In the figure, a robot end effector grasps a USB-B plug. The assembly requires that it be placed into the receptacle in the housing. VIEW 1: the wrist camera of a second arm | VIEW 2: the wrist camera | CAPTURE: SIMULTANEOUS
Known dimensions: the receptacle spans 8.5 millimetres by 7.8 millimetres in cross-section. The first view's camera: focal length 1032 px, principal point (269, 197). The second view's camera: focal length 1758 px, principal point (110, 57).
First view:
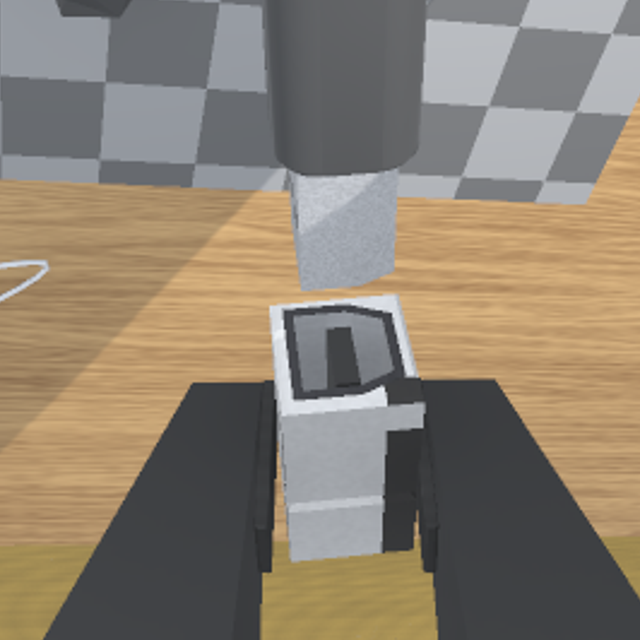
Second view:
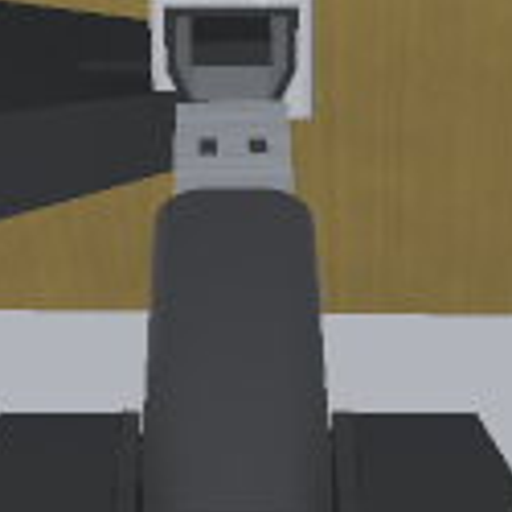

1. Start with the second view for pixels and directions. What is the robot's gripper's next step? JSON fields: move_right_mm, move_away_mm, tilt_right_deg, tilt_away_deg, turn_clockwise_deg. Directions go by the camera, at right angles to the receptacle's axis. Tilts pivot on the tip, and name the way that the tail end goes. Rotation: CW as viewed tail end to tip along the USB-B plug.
{"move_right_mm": 0.0, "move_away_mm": 0.1, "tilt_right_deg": 0, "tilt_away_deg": 0, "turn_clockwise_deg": 0}
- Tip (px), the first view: (342, 253)
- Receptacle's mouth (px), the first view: (343, 348)
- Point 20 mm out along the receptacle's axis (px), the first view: (342, 166)
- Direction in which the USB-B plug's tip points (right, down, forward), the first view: [0.05, 0.76, 0.64]
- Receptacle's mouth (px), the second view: (231, 59)
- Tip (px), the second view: (232, 141)
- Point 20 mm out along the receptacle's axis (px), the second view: (233, 216)
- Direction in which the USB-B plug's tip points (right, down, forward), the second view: [0.05, -0.54, 0.84]
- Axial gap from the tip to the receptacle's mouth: 11 mm
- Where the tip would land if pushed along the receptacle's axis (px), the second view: (231, 58)
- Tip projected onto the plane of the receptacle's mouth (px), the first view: (342, 348)

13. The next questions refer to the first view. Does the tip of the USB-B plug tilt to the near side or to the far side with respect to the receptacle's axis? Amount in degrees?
0.0 degrees
